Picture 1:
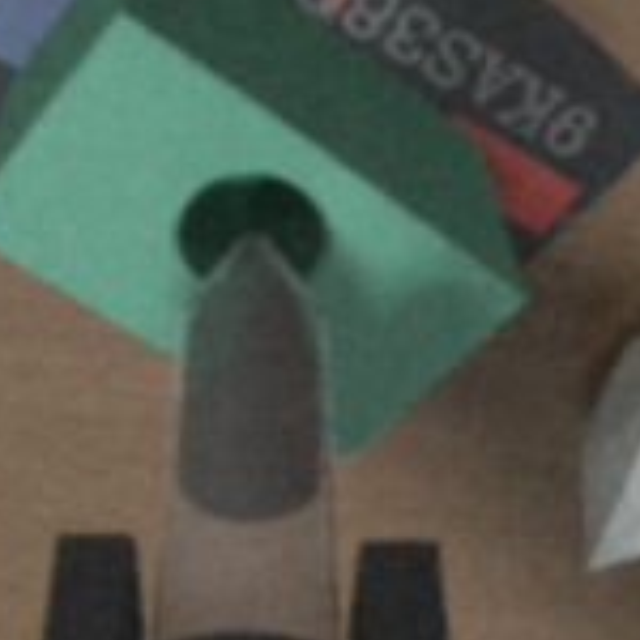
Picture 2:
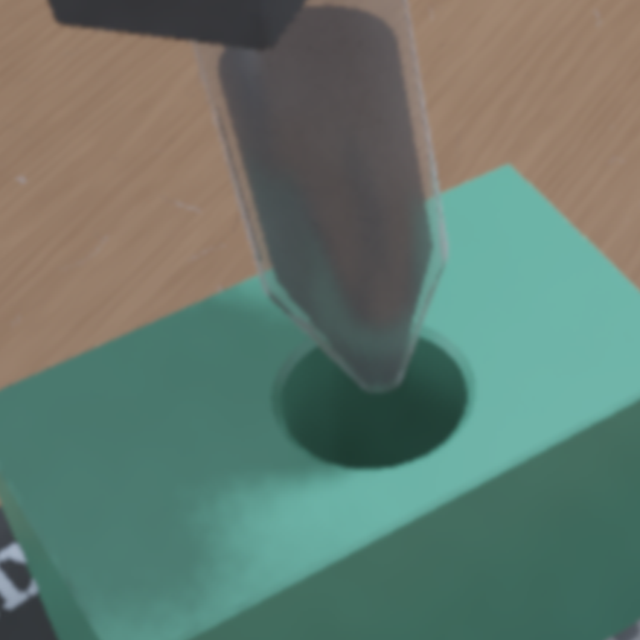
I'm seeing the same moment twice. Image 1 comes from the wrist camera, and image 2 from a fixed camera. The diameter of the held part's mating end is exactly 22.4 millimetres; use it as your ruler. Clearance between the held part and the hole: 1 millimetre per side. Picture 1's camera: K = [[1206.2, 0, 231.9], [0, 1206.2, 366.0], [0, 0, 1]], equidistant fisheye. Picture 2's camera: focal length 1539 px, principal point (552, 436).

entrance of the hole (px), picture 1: (251, 241)
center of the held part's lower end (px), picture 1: (253, 246)
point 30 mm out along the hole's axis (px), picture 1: (251, 356)
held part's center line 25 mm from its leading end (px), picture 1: (251, 355)
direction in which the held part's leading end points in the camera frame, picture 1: [0.02, -0.71, 0.71]
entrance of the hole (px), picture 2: (374, 391)
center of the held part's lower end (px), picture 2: (380, 376)
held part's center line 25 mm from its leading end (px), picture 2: (346, 226)
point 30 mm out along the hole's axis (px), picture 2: (355, 219)
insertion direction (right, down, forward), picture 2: [-0.02, 0.64, 0.77]
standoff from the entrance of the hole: 3.6 mm
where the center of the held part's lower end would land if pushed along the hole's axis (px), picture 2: (382, 395)
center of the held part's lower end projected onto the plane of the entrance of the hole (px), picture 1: (253, 234)
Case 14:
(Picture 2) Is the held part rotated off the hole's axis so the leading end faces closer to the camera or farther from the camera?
closer
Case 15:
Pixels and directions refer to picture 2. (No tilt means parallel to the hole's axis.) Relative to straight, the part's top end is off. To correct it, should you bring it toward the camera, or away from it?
toward
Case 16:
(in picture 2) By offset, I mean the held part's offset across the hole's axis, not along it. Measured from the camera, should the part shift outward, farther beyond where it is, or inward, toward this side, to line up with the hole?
Outward
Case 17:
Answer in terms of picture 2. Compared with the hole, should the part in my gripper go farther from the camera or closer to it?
It should go farther from the camera.
